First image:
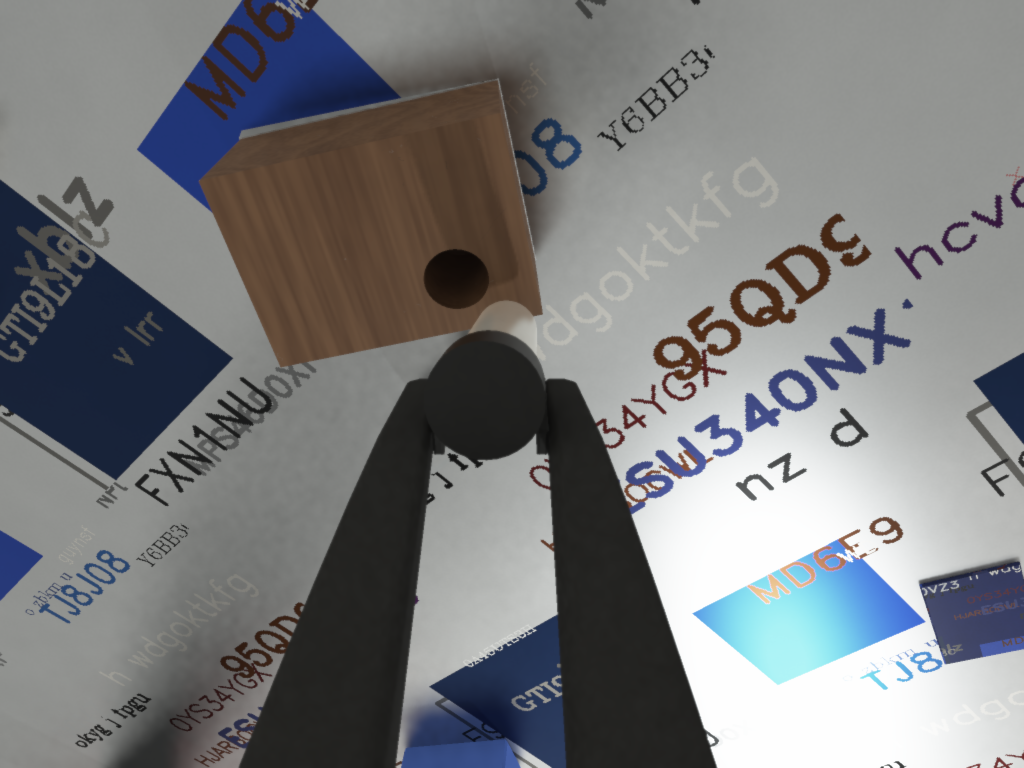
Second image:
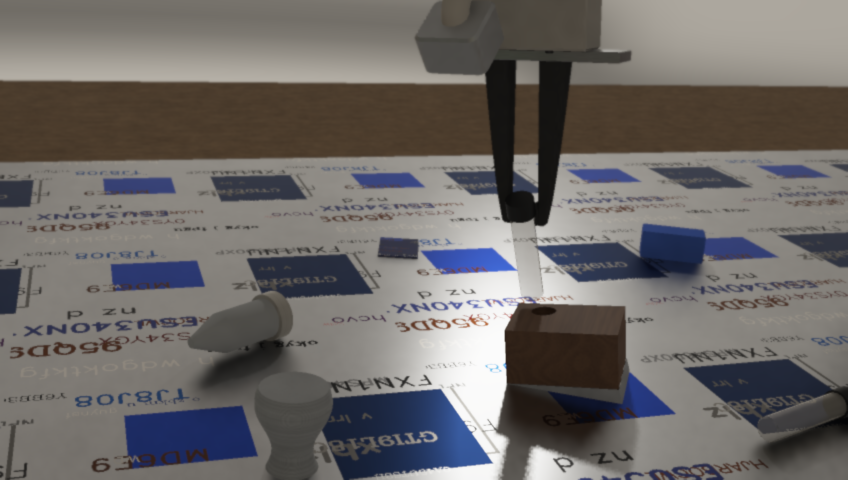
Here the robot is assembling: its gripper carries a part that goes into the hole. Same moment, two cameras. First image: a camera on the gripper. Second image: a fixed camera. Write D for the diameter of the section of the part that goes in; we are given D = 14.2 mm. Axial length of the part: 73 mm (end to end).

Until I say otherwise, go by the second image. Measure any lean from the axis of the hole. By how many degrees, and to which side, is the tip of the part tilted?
4° to the right

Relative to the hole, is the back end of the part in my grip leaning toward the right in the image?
No

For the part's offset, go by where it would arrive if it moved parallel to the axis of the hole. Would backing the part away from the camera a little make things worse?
Yes

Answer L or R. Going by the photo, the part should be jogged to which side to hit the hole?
R

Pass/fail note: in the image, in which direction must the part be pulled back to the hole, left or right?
Right

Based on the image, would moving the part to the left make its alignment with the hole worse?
Yes

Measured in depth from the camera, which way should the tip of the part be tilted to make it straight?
Toward the camera
